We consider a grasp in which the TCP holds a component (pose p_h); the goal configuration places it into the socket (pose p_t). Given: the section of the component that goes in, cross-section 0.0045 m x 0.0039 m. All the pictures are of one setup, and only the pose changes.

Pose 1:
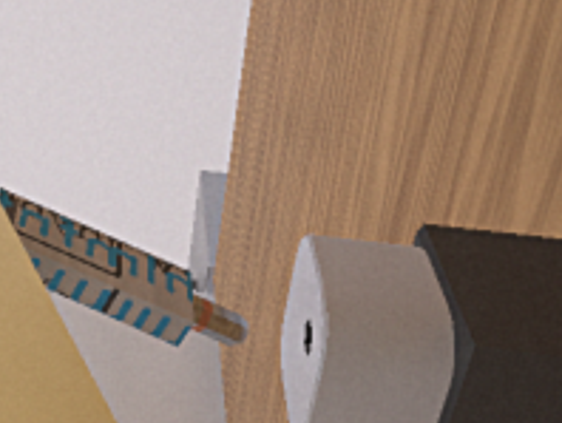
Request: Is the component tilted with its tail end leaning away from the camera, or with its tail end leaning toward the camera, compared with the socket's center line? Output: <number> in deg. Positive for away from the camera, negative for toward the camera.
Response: -14.1

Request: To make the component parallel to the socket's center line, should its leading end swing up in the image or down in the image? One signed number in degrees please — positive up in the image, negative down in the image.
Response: 15.8

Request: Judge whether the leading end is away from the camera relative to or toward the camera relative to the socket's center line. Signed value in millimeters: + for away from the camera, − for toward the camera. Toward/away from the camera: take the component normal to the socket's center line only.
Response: -1.0

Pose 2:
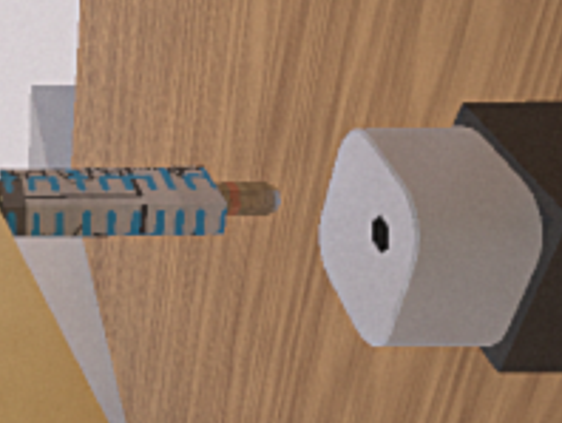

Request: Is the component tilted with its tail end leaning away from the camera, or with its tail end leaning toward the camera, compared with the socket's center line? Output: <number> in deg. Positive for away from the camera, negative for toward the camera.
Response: 0.0

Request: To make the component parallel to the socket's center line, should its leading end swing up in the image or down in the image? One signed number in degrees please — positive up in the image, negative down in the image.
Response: 0.0

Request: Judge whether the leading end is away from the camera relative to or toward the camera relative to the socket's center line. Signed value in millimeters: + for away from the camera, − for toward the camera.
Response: 5.8

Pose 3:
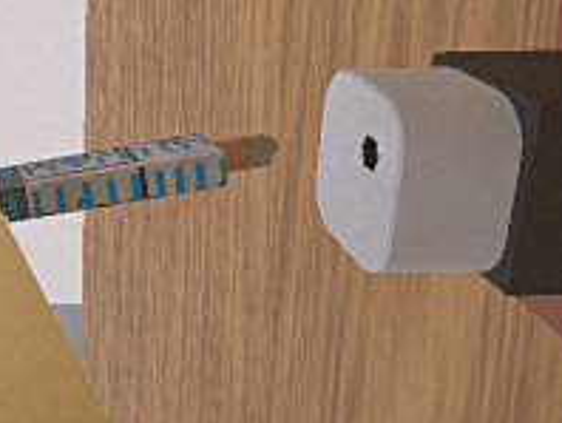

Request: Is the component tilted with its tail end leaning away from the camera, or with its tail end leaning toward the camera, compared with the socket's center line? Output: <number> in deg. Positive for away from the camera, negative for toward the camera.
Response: 1.6

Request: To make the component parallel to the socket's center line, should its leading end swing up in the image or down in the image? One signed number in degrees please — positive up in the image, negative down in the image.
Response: -8.9

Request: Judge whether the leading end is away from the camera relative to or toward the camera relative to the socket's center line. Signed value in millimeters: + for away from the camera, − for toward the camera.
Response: 1.3
